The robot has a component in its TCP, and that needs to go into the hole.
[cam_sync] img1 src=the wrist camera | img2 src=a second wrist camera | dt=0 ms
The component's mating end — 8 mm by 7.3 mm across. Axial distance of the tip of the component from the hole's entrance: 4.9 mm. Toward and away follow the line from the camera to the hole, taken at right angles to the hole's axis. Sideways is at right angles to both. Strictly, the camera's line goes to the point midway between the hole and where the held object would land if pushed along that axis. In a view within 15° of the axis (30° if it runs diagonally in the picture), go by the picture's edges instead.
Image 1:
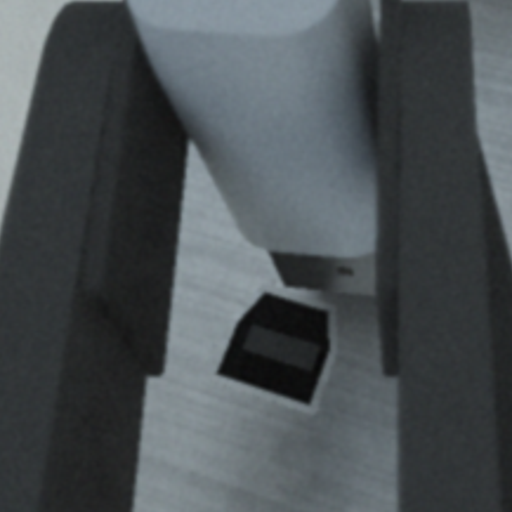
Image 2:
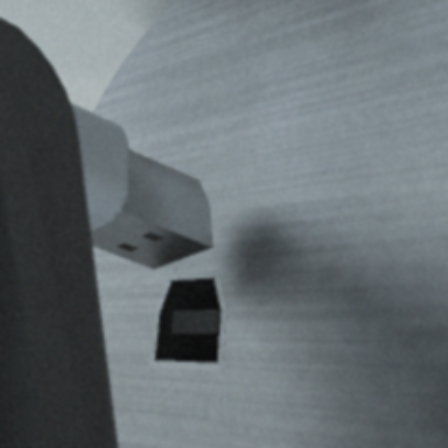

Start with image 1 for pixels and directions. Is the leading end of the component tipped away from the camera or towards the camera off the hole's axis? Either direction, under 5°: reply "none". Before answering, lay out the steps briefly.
If it were straight, the component would be seen about 22° from end-on
It's seen about 22° from end-on
Its tail end leans 22 - 22 = 0°
=> none
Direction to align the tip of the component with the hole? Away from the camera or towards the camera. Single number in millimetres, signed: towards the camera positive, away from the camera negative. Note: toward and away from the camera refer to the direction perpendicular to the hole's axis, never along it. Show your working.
Image 1: leading end at (338, 250), hole at (279, 344)
Image 2: leading end at (182, 223), hole at (189, 319)
Let g be the gap along the axis, d the offset away from image 1's camera, and s the offset to the right in image 1
s ≈ 7.7 mm
In image 1 it looks 4.1 mm out along the axis: 0.33 g + 0.94 d - 0.11 s = 4.1
In image 2 it looks 2.8 mm out along the axis: 0.74 g + 0.57 d - 0.36 s = 2.8
Solving: g = 4.8 mm, d = 3.6 mm
=> +3.6
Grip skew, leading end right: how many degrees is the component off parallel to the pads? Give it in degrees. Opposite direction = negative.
+4
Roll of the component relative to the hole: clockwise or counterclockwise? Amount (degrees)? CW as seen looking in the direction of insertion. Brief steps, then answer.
Across its leading end, its midline runs from (292, 247) to (385, 254)
Matched to the hole, that would run from (294, 238) to (382, 264)
So it's rolled about 12° counterclockwise
=> 12° counterclockwise
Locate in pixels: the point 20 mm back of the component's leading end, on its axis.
(303, 149)
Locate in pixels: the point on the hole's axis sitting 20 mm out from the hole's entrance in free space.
(233, 263)
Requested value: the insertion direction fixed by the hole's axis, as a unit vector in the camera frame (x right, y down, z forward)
[0.07, 0.53, 0.84]
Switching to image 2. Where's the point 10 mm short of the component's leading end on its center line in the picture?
(104, 191)
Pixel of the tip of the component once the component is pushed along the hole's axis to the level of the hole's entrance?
(218, 238)
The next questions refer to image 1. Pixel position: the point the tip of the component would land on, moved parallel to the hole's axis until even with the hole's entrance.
(345, 270)
